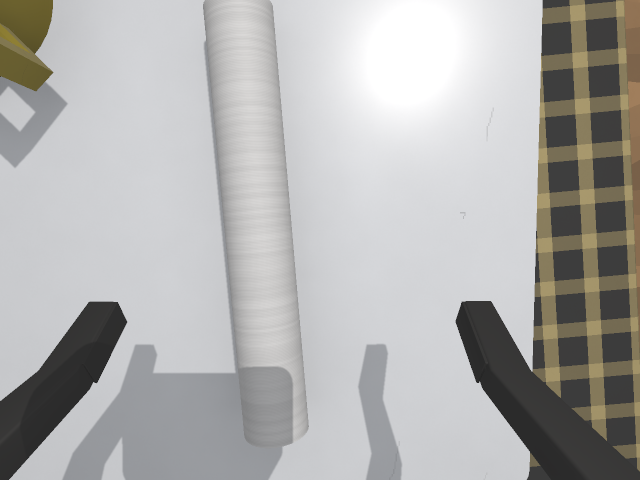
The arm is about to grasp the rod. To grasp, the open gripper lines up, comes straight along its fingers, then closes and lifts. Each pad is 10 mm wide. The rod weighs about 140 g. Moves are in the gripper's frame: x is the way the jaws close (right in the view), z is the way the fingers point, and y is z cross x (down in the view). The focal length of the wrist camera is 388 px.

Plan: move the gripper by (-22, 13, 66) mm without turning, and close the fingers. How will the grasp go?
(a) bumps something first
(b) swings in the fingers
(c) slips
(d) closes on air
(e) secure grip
e

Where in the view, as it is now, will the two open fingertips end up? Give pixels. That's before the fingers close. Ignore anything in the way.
(142, 223) and (367, 223)

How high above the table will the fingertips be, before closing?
19 mm
